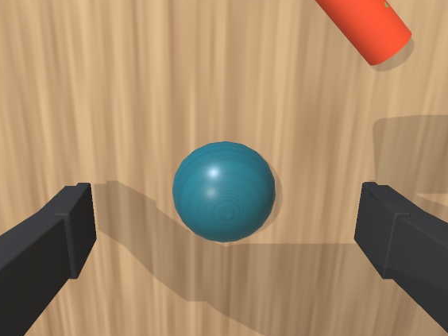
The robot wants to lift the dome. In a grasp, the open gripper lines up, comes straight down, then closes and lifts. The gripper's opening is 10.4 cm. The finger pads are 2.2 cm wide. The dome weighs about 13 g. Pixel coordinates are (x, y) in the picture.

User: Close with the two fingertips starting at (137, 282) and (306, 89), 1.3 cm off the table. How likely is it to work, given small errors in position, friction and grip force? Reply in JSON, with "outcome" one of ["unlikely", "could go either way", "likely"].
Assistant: {"outcome": "could go either way"}
